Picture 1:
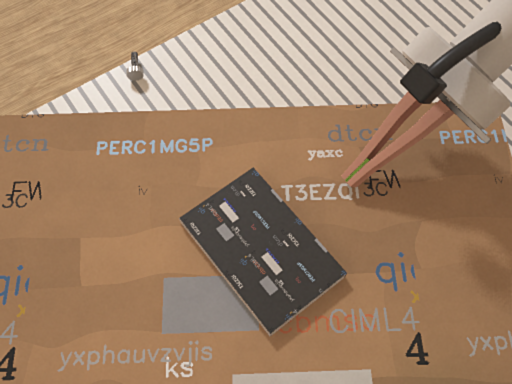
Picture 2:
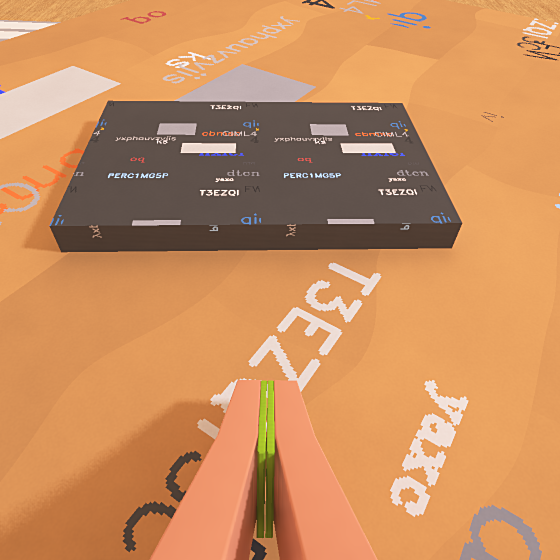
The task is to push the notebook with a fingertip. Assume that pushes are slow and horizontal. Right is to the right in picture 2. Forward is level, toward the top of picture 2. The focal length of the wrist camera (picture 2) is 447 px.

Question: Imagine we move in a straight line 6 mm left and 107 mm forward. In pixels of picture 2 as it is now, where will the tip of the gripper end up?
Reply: (257, 172)

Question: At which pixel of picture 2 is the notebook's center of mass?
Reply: (259, 165)

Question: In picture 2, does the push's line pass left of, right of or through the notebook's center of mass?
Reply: Through it

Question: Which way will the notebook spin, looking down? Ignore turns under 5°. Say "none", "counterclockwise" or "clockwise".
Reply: none
